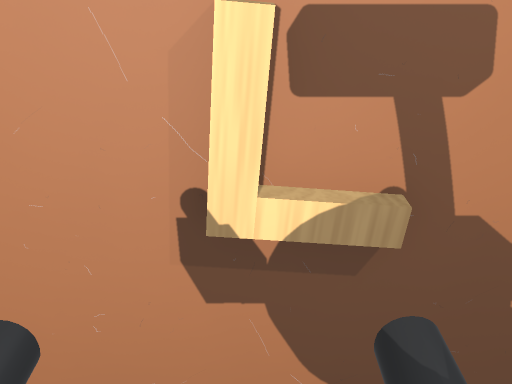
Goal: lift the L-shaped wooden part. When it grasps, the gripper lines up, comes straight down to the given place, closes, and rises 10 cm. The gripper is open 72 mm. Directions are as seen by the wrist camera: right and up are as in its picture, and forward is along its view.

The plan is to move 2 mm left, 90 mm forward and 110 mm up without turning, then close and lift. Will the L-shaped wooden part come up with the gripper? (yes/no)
yes

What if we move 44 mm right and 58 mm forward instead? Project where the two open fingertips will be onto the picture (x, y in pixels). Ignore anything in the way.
(247, 287) and (453, 285)

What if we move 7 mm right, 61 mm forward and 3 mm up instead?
(143, 274) and (345, 273)
